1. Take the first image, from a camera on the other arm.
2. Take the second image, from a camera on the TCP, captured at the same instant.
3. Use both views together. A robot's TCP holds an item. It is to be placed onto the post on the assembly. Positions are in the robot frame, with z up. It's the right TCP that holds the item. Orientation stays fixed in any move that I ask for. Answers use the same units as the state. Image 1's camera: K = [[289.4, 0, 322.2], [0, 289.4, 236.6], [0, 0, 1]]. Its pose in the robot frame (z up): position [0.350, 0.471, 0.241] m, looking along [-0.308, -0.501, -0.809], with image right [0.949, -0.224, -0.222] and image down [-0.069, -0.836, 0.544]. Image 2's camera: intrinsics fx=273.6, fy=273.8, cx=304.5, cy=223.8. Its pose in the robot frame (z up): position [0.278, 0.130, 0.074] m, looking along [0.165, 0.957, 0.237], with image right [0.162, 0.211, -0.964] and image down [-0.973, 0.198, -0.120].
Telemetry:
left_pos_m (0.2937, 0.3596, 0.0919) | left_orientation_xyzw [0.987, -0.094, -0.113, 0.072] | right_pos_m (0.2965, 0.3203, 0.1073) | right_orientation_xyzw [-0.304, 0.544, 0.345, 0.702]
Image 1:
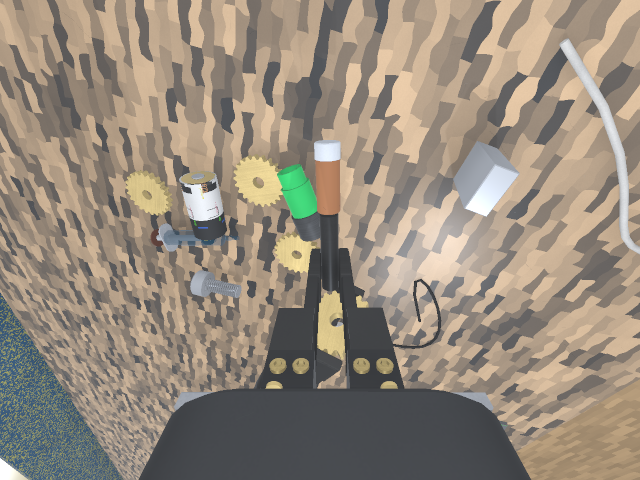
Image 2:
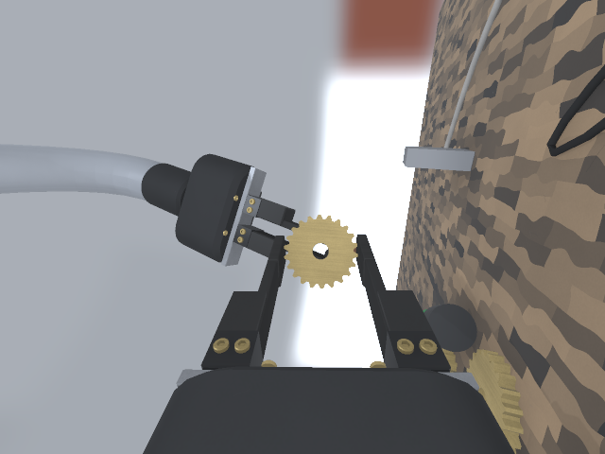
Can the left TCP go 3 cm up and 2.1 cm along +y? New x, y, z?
(0.2937, 0.3806, 0.1219)
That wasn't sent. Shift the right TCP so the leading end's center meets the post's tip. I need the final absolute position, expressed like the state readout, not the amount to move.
(0.2964, 0.3459, 0.1034)
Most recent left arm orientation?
[0.987, -0.094, -0.113, 0.072]
